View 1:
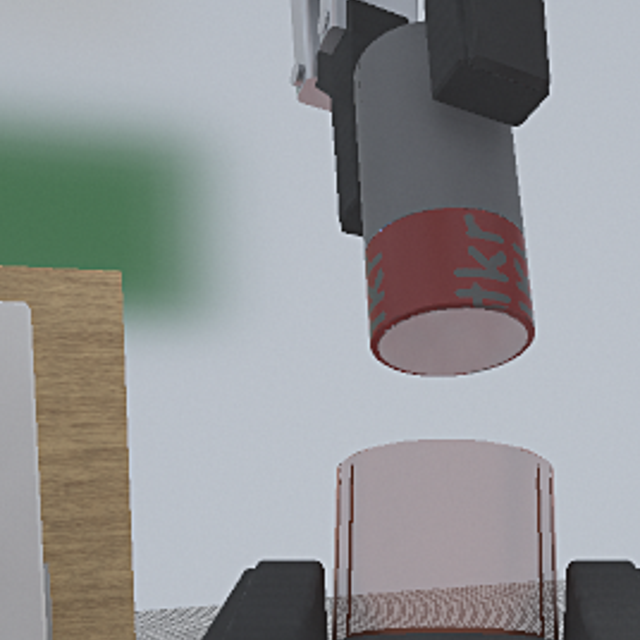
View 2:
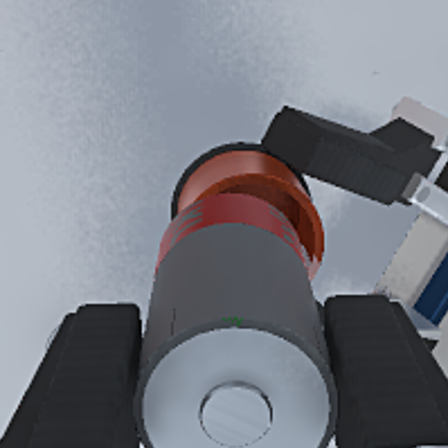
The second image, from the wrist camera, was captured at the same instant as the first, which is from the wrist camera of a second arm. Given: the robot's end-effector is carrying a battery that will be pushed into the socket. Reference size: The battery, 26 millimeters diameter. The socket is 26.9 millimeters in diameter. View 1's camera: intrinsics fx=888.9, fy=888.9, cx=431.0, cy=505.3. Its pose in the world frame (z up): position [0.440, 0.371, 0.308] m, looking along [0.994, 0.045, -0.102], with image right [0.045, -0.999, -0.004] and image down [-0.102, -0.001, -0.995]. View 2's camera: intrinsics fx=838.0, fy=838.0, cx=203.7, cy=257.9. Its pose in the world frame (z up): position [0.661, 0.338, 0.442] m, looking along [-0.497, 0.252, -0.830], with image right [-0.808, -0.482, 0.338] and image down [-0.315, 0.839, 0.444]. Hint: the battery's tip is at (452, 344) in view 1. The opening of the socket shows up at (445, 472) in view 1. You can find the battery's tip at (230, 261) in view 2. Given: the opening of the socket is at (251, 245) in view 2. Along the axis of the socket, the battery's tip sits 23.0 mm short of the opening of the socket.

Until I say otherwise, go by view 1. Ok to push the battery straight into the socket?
No. Swing the battery's back end 4 deg right, pivoting on its leading end. Shift the battery 1.2 mm left and 7.5 mm towards the camera. Then guide it straight in.
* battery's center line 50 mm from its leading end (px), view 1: (429, 78)
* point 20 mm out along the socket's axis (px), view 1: (444, 342)
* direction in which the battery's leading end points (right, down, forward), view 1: [0.07, 0.96, -0.26]
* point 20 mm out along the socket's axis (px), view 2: (261, 278)
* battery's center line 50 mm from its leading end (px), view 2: (235, 411)
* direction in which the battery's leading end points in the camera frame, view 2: [0.01, -0.37, 0.93]
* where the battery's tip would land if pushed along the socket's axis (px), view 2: (222, 225)
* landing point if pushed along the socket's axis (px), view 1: (453, 485)

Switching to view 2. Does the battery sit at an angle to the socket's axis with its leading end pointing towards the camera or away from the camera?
towards

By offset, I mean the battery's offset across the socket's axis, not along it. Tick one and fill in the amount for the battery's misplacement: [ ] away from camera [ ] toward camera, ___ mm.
Toward camera, 5.9 mm

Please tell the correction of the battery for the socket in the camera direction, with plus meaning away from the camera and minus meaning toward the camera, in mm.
+5.9 mm
